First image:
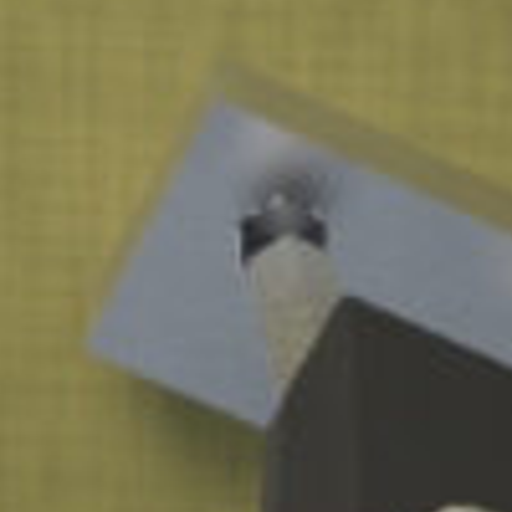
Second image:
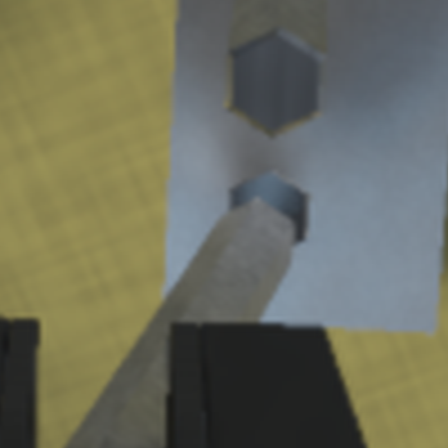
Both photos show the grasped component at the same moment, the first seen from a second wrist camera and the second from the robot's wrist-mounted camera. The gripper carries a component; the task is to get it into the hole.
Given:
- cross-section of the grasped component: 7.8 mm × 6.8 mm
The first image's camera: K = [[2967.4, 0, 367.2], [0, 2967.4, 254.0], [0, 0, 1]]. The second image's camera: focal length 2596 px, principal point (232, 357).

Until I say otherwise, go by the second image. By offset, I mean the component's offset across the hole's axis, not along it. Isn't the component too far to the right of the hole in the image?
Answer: No
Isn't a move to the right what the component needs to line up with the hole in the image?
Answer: Yes
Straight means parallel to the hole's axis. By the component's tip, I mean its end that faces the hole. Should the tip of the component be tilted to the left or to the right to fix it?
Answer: The tip should be tilted to the left.
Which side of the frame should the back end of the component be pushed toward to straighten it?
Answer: Right
